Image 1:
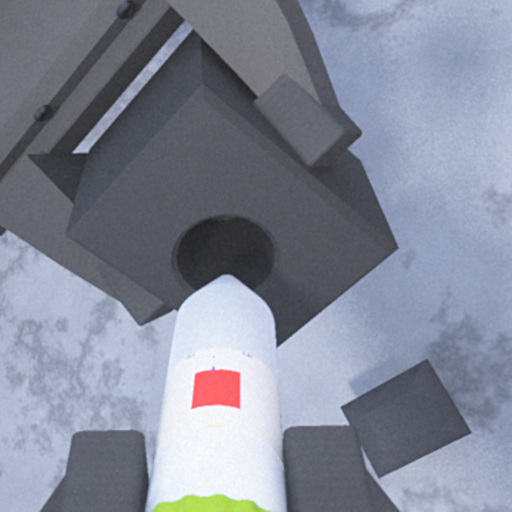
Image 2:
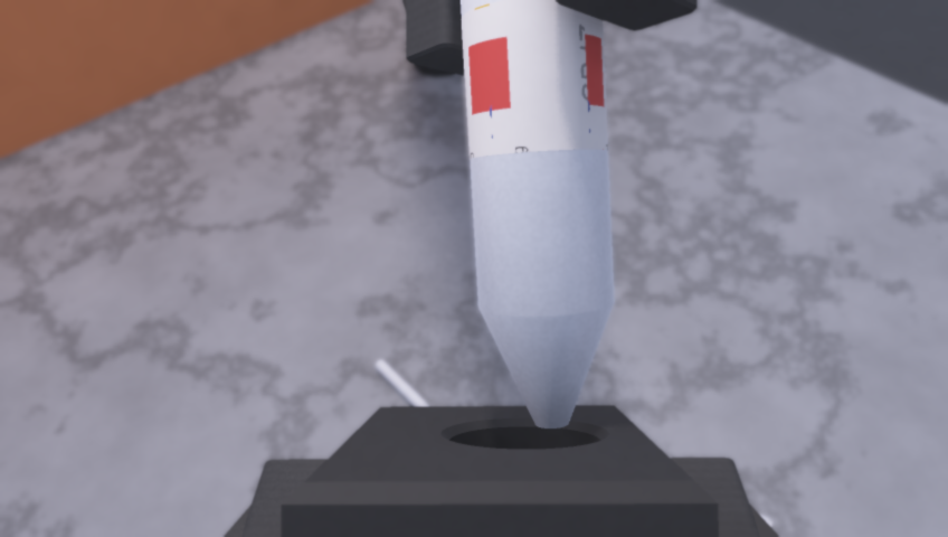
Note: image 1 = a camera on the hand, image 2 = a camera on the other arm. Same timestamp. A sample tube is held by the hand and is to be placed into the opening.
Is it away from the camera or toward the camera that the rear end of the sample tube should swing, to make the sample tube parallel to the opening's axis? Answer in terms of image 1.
away
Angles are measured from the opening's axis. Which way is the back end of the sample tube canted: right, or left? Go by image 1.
It's canted left.
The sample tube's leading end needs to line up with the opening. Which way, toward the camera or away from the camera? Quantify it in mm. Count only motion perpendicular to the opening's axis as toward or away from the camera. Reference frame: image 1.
toward, 6 mm
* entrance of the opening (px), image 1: (225, 261)
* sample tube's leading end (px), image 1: (227, 284)
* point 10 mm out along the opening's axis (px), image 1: (227, 286)
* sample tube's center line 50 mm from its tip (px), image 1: (220, 426)
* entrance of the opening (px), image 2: (524, 432)
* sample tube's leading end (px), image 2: (551, 423)
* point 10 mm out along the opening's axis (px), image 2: (523, 365)
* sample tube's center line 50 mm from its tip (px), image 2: (535, 99)
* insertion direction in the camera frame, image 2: [0.01, 1.00, -0.04]
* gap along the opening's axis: 0 mm
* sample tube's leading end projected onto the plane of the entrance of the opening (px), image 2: (551, 426)
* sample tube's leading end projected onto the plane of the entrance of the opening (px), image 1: (226, 283)
